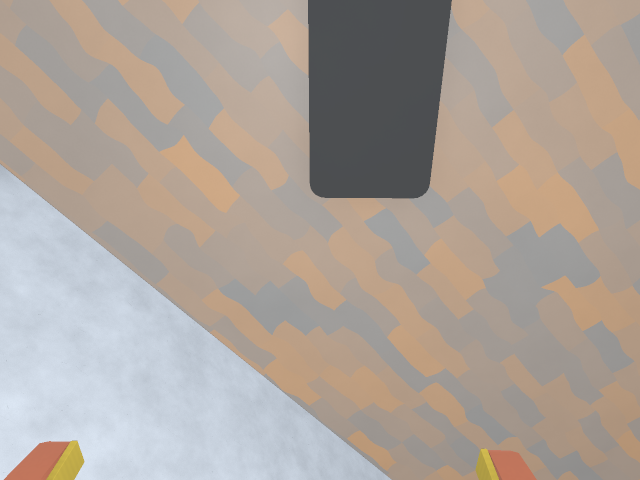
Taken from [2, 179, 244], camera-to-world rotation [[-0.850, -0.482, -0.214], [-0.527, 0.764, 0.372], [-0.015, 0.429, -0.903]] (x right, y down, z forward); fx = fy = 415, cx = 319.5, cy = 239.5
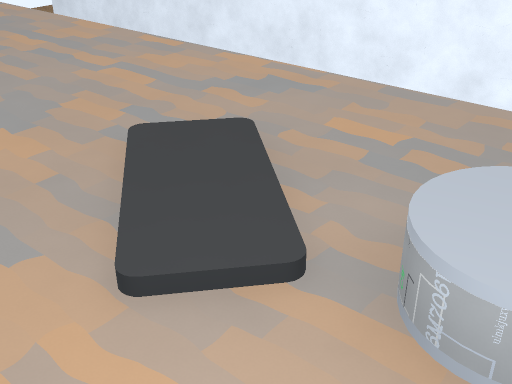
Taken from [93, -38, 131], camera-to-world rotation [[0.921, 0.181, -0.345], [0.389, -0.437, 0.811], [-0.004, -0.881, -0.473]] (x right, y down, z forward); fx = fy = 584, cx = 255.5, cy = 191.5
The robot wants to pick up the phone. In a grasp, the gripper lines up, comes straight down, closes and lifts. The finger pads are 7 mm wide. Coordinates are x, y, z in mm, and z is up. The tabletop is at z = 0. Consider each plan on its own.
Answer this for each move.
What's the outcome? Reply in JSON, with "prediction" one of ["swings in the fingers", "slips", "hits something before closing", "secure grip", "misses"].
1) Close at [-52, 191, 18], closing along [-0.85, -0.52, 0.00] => {"prediction": "misses"}
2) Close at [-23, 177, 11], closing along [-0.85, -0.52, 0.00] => {"prediction": "misses"}
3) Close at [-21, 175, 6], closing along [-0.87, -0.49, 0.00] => {"prediction": "secure grip"}
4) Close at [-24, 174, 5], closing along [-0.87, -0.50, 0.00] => {"prediction": "secure grip"}
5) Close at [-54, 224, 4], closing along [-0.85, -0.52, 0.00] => {"prediction": "secure grip"}
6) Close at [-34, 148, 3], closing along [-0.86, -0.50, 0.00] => {"prediction": "hits something before closing"}
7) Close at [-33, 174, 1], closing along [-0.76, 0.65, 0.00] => {"prediction": "hits something before closing"}
